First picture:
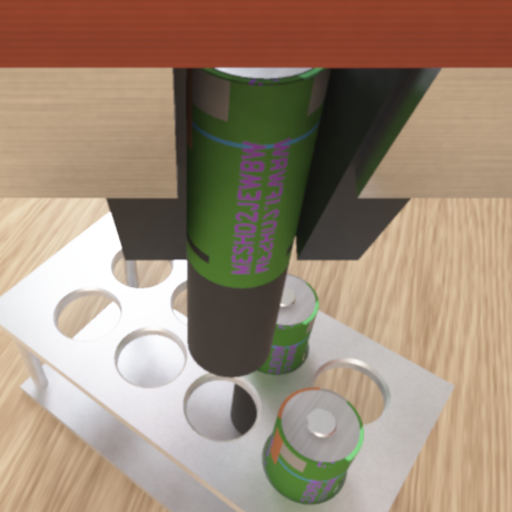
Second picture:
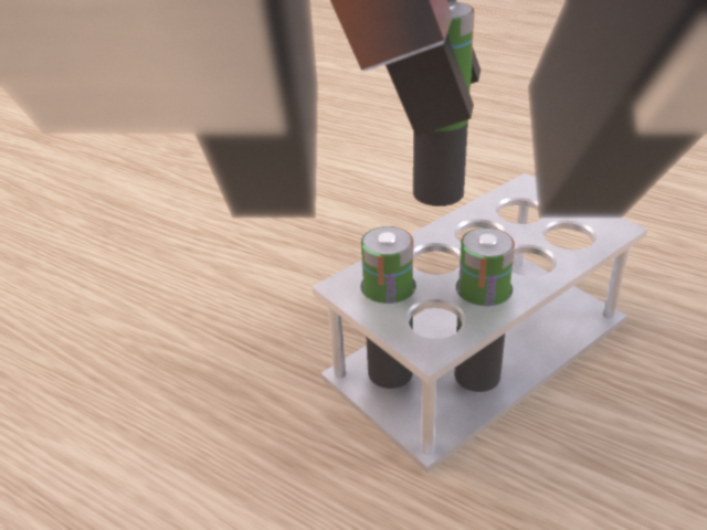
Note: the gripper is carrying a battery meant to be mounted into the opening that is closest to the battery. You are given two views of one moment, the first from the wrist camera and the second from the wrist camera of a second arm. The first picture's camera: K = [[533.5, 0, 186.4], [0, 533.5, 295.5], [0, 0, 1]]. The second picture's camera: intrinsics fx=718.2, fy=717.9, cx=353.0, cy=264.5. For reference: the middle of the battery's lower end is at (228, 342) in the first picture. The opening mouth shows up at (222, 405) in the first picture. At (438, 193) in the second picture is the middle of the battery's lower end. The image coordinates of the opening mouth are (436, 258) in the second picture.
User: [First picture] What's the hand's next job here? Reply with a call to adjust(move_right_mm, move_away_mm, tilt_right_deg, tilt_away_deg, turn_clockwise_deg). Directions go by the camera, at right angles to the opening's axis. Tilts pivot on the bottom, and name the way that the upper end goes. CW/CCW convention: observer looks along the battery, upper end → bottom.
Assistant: adjust(0.0, -0.2, 0, 0, 0)
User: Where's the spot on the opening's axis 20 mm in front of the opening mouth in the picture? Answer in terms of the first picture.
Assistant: (226, 364)
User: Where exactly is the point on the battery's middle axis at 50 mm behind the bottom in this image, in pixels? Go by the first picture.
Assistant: (248, 147)
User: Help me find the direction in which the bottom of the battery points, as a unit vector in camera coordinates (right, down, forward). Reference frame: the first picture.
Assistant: [0.00, 0.63, 0.77]
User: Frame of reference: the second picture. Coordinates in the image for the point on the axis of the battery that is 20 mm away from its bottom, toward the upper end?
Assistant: (439, 143)
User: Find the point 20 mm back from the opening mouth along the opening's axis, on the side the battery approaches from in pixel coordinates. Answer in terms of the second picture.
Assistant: (437, 214)
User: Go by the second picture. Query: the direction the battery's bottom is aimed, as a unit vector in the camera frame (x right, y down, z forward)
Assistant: [0.04, 0.80, 0.60]
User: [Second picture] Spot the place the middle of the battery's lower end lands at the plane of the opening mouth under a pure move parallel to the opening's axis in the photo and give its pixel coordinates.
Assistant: (436, 258)
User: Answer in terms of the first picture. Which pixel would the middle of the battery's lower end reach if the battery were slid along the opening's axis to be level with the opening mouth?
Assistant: (222, 404)
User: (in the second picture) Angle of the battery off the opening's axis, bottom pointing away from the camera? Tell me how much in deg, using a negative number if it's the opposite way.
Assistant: 0
